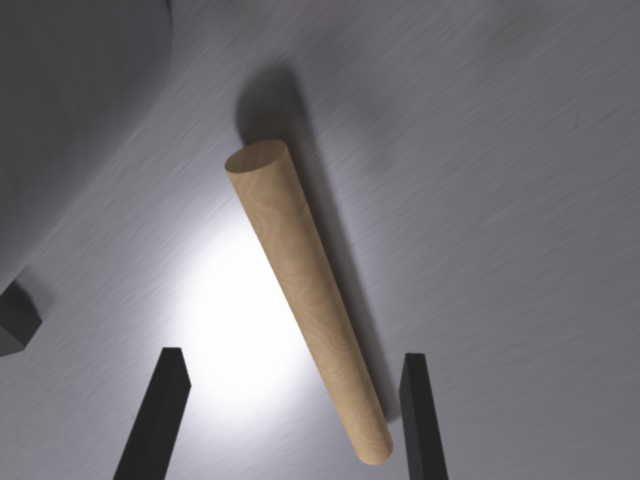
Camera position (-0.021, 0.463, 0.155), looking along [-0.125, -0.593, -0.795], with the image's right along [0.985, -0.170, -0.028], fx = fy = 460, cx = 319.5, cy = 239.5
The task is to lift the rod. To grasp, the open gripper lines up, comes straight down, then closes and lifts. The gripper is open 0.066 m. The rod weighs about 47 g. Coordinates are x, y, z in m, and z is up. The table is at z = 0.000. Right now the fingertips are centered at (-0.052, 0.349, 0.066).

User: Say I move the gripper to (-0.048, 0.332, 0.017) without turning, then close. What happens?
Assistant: It slips out of the fingers as they lift.
